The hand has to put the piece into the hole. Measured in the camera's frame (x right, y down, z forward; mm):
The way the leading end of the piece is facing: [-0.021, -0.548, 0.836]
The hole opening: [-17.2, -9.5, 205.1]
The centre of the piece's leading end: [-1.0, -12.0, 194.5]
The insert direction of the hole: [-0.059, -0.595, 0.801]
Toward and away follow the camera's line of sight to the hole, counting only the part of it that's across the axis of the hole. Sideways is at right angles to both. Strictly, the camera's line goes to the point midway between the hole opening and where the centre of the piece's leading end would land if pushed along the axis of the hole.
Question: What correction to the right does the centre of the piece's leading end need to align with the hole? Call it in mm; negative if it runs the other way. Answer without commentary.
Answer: -15.8
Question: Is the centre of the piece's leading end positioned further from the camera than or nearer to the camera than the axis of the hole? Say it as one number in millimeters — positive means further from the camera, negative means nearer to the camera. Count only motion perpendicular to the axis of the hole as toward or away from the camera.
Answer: -8.1
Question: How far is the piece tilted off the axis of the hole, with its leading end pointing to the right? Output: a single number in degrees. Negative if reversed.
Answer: 2
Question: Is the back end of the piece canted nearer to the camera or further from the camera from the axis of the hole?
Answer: nearer
